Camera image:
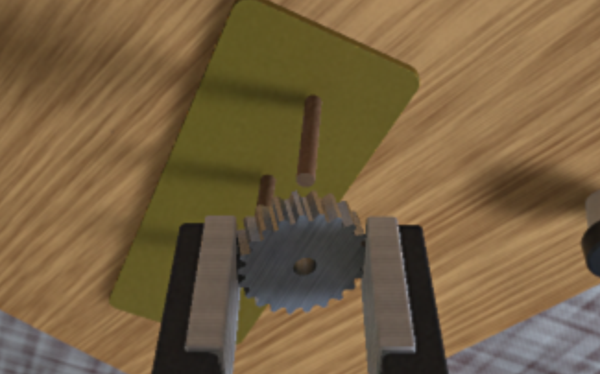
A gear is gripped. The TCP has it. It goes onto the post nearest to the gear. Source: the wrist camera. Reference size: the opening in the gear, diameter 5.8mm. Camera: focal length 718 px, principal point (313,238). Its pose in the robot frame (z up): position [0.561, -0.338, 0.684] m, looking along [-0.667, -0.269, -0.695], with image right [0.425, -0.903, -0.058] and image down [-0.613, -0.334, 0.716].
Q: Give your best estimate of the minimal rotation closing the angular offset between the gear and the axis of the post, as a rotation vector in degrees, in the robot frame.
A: [-12, -10, 0]
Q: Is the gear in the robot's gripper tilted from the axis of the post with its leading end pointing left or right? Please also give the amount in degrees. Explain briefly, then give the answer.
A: Leading end at (297,242)
10 mm back along its center line: (305,270)
If it were straight, that would be at (294,272)
The difference has a component of 10.8 px right
At about 4.18 px/mm, that's 10.8 / 4.18 = 2.6 mm
Its rear end leans asin(2.6 / 10) = 15° that way, so its leading end points left
=> 15° left
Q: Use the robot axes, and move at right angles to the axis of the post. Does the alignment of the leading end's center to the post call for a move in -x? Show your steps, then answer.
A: Move right ≈ 0.4 mm, along [0.35, -0.94, 0.00]
Move away from the camera ≈ -0.9 mm, along [-0.94, -0.35, 0.00]
x: 0.4 × 0.35 + -0.9 × -0.94 = 1.0 mm
=> no
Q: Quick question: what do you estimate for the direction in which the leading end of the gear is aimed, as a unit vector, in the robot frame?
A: [-0.17, 0.21, -0.96]
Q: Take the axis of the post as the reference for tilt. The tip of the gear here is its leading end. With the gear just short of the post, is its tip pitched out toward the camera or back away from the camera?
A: Back away from the camera
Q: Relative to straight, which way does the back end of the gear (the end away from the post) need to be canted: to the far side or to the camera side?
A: Far side
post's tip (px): (305,180)
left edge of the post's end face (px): (296,179)
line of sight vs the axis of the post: 41°
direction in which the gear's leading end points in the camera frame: [-0.21, -0.66, 0.72]
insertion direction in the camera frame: [0.06, -0.72, 0.70]
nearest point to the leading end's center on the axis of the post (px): (299,240)
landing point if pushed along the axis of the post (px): (303,182)
